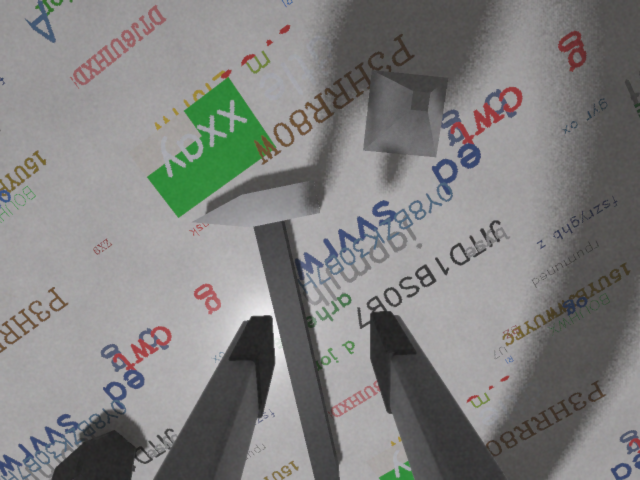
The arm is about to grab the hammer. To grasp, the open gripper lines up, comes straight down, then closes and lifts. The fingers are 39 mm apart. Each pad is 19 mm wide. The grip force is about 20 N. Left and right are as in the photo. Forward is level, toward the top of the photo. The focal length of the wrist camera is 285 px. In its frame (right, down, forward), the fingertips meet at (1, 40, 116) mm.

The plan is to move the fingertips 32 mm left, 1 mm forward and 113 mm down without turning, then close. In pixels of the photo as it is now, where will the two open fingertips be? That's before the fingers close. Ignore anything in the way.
(254, 265) and (303, 264)

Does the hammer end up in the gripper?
Yes.

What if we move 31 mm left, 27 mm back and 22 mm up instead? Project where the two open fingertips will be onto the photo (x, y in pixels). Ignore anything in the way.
(178, 444) and (290, 439)

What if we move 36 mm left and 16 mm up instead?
(163, 365) and (275, 361)

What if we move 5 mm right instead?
(286, 339) and (381, 336)

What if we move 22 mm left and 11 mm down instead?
(229, 327) and (316, 324)

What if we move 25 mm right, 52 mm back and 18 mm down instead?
(332, 416) and (409, 414)

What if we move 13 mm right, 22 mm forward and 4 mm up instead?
(304, 291) and (406, 288)

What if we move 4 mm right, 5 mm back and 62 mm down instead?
(296, 295) and (358, 293)

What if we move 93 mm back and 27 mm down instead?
(286, 468) and (356, 466)
